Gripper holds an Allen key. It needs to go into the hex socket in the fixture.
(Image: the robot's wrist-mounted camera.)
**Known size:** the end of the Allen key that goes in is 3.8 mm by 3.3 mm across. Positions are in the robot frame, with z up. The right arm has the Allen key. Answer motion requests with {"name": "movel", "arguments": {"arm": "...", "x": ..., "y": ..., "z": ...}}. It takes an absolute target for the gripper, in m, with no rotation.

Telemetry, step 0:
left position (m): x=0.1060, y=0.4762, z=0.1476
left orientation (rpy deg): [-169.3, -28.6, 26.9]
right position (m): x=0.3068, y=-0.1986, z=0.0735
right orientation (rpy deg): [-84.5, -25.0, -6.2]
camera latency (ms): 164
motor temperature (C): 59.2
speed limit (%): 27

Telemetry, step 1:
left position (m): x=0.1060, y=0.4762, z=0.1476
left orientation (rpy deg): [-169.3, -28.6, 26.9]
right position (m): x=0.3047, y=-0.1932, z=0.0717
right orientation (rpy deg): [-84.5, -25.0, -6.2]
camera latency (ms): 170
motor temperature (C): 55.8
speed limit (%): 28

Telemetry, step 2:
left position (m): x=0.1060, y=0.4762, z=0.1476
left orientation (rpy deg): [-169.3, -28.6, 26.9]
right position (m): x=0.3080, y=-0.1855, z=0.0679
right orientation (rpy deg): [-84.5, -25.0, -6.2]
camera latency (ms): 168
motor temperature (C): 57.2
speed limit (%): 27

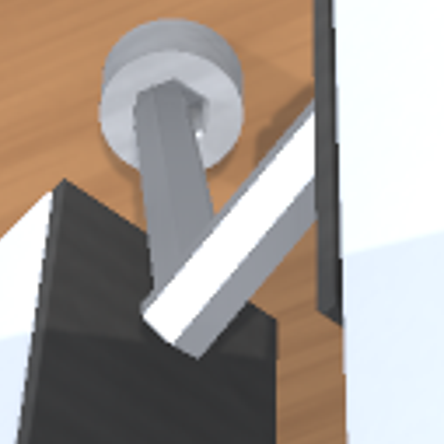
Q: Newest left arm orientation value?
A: [-169.3, -28.6, 26.9]
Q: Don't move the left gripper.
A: {"name": "movel", "arguments": {"arm": "left", "x": 0.1060, "y": 0.4762, "z": 0.1476}}
